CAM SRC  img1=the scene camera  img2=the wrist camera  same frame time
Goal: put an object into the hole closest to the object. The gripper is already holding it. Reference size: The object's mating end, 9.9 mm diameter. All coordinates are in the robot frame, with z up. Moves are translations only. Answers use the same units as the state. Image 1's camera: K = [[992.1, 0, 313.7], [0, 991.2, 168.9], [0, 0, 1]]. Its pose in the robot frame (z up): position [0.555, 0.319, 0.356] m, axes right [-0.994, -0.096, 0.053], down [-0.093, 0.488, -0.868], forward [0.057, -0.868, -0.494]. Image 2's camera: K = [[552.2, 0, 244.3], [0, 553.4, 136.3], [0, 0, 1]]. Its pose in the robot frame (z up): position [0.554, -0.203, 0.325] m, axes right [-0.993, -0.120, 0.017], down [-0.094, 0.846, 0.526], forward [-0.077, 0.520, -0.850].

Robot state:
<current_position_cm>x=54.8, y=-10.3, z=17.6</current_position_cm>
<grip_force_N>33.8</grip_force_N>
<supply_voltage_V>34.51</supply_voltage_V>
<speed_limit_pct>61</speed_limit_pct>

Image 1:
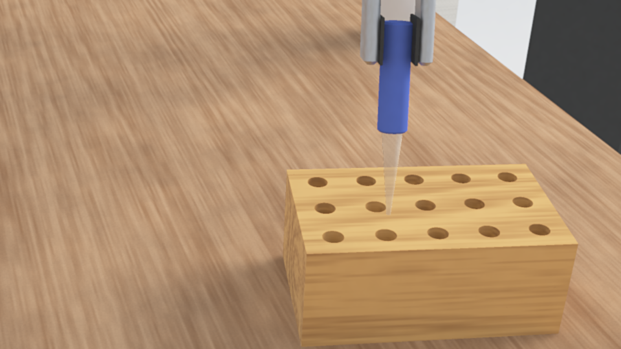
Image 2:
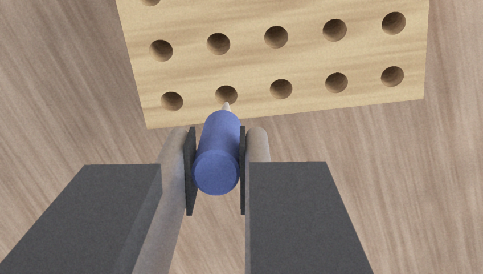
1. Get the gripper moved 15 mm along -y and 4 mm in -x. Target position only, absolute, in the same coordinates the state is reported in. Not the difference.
x=54.4, y=-11.8, z=17.6

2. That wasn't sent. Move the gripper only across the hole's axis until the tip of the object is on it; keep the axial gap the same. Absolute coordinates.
x=54.8, y=-10.2, z=17.6

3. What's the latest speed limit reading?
61%
